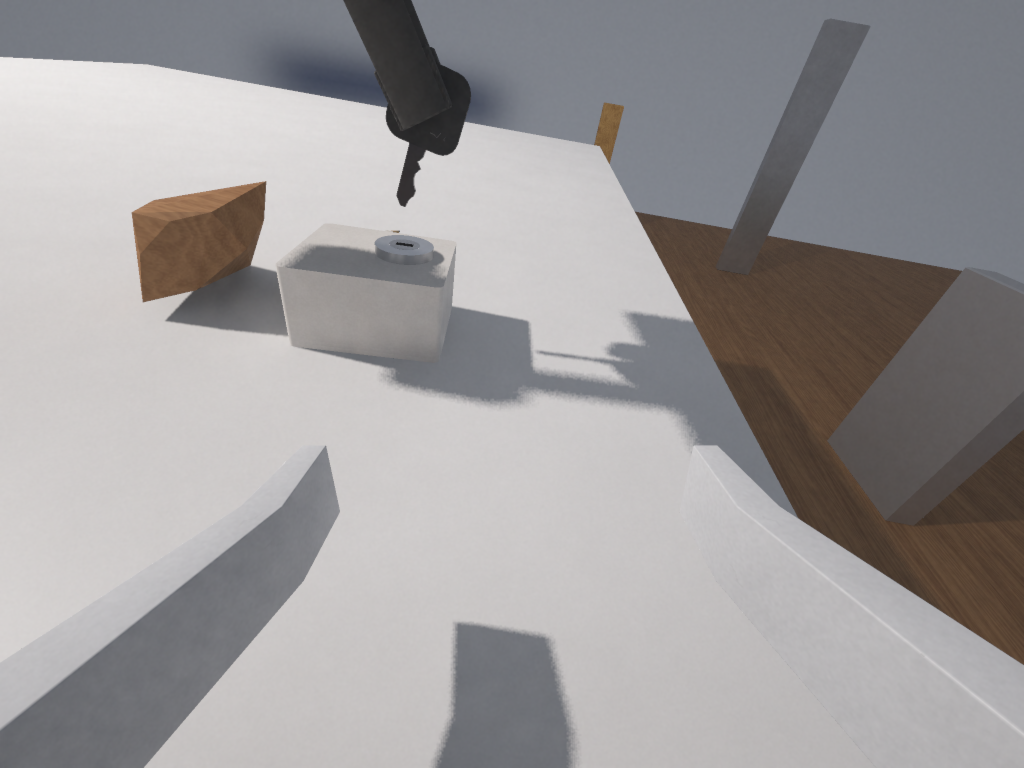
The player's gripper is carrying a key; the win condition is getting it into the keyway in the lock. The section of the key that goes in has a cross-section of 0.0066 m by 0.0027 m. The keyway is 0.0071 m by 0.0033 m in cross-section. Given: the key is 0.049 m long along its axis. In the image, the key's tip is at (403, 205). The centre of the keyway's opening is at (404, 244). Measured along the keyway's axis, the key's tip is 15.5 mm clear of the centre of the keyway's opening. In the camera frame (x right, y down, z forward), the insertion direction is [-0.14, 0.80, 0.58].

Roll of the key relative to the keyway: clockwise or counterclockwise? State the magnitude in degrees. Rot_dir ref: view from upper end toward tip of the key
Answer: 0.7° counterclockwise

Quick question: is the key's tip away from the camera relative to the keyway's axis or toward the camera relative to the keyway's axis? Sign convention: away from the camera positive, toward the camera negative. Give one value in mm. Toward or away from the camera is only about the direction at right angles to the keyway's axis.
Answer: -0.1

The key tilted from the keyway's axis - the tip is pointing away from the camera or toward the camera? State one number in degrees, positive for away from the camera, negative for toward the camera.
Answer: -7.1

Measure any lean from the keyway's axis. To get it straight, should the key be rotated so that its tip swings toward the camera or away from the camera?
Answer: Away from the camera

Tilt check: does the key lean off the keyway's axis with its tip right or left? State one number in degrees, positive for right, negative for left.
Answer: -14.8
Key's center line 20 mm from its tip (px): (416, 152)
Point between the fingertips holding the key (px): (429, 117)
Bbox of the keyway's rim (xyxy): [395, 242, 414, 247]
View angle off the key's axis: 82.6°
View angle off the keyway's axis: 70.9°
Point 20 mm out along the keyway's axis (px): (404, 194)
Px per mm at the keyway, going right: 2.5
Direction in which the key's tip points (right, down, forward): [-0.36, 0.84, 0.40]
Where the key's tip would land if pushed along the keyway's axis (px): (403, 244)
